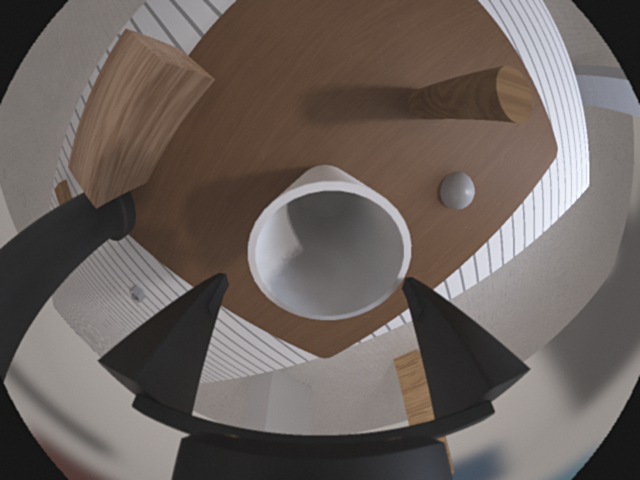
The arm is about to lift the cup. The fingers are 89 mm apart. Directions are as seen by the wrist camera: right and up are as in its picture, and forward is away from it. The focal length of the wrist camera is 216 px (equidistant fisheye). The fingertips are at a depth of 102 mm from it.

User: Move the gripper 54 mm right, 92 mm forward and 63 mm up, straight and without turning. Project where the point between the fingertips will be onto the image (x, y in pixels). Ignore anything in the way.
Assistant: [375, 194]

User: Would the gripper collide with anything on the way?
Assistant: Yes.
